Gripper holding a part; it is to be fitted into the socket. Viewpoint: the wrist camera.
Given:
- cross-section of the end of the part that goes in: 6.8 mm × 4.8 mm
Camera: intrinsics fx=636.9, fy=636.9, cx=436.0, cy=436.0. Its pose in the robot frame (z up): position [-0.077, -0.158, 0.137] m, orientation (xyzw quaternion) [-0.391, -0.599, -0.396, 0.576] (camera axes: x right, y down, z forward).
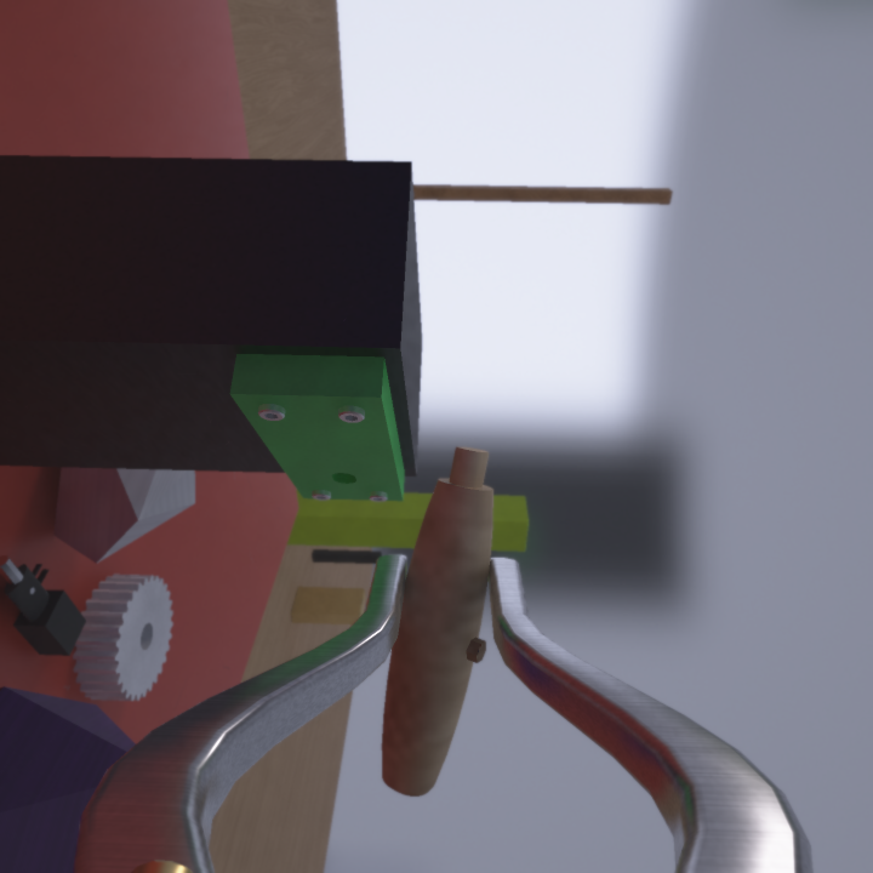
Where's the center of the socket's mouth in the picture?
[344, 478]
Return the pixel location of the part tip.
[472, 449]
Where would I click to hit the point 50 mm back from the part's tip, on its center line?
[416, 737]
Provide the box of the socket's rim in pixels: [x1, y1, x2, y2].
[331, 473, 356, 483]
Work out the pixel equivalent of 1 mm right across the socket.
4.5
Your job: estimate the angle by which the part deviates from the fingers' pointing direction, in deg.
76°
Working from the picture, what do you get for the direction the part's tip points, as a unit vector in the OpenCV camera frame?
[0.19, -0.98, -0.06]
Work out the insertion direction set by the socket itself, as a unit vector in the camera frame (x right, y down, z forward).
[0.03, -0.92, 0.38]
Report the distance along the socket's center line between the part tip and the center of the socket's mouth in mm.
6.3 mm
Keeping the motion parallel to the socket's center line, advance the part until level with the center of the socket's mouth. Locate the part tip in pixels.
[472, 414]
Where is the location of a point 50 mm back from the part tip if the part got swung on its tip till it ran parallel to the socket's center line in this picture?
[469, 794]
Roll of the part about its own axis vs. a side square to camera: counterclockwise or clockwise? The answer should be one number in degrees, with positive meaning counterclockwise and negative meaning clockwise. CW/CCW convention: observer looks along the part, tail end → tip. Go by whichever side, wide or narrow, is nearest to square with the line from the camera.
25
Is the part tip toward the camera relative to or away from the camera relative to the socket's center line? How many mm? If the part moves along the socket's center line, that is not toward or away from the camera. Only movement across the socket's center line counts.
toward, 37.9 mm
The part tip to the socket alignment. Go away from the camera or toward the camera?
away
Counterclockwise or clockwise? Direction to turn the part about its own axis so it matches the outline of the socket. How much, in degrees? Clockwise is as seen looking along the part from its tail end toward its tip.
clockwise, 25°
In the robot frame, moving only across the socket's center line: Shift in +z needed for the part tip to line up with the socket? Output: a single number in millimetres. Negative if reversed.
-27.0
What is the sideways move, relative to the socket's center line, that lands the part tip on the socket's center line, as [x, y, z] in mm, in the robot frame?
[0.0, 35.7, -27.0]
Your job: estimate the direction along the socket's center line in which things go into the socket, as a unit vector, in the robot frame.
[-1.00, 0.00, 0.00]
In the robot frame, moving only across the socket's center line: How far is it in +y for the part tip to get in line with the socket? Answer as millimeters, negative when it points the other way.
35.7
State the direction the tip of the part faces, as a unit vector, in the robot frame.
[-0.89, -0.43, 0.16]
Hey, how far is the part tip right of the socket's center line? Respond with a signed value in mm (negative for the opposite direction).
23.8
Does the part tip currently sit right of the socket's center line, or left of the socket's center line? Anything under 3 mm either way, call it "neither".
right
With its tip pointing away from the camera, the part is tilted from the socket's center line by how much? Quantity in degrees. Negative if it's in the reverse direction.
-26
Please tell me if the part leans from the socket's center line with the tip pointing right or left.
right
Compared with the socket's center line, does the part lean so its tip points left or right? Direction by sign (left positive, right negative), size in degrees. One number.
-7
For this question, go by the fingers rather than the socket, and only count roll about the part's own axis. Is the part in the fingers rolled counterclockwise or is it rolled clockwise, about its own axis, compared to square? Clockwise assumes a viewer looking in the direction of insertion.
counterclockwise
